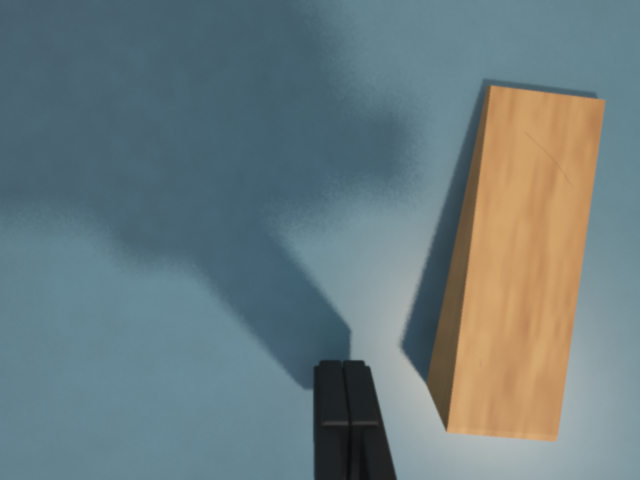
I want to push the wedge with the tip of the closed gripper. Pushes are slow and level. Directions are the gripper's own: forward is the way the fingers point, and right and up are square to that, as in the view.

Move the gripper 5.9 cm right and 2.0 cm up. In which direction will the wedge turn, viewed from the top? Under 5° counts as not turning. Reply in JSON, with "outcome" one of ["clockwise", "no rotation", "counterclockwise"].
{"outcome": "counterclockwise"}

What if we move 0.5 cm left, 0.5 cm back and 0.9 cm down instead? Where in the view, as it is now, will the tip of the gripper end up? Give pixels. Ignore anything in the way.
(325, 430)

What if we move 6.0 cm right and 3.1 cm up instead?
(556, 296)
